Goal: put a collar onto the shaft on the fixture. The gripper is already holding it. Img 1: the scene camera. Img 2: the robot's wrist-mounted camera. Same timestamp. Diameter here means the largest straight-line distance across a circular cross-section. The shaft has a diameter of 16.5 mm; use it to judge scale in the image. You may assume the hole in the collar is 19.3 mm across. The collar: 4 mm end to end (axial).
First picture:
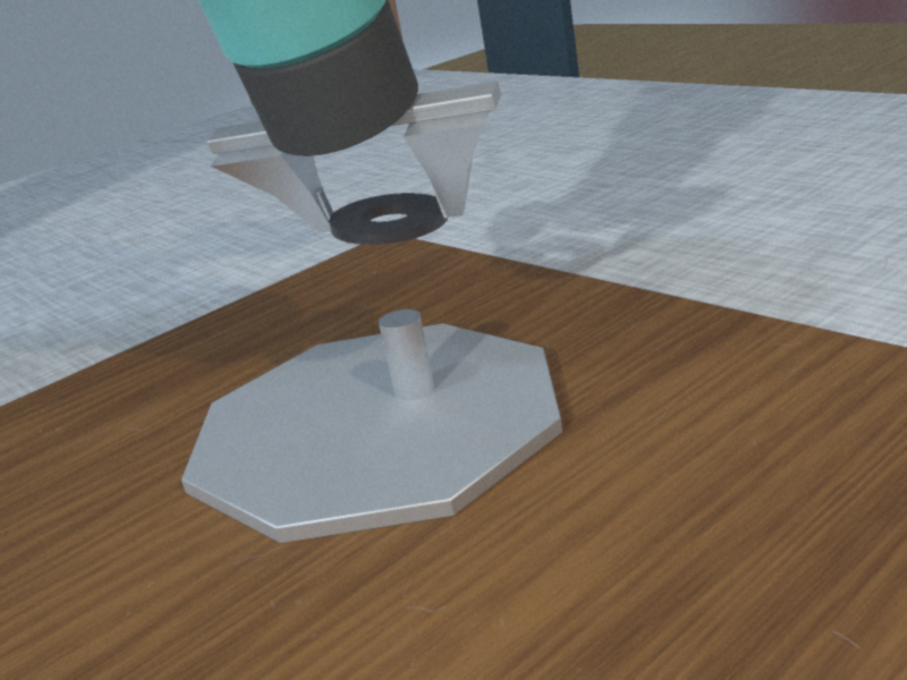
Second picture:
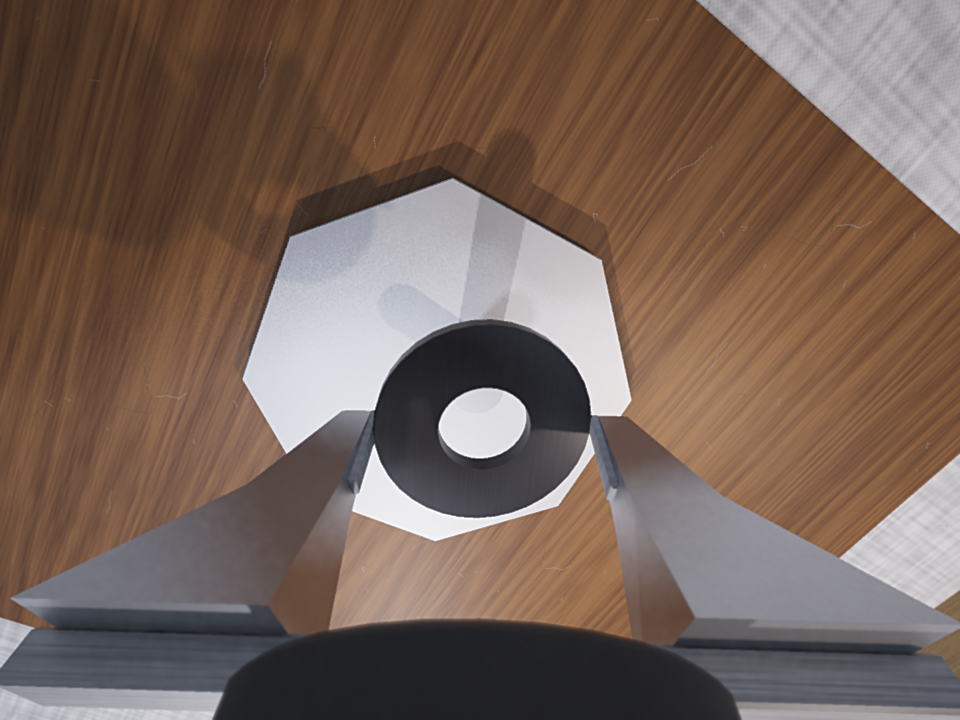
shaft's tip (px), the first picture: [399, 318]
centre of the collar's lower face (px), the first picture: [389, 223]
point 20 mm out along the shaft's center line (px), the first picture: [389, 271]
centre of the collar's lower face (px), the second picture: [482, 420]
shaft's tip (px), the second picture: [477, 389]
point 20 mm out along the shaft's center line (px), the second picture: [479, 421]
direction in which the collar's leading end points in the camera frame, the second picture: [-0.10, -0.35, 0.93]
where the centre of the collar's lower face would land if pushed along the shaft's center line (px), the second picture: [477, 361]
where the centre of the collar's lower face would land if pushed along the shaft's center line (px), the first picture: [407, 308]

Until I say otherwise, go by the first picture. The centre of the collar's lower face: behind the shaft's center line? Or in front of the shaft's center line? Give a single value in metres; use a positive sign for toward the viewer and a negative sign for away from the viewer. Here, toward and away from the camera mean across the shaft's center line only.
-0.0086

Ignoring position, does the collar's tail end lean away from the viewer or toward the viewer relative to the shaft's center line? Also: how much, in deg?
2 degrees toward

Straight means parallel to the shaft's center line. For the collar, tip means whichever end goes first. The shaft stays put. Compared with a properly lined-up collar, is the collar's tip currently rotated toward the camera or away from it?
The tip is rotated 2° away from the camera.

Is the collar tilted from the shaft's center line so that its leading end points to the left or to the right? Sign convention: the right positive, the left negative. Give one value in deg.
-4
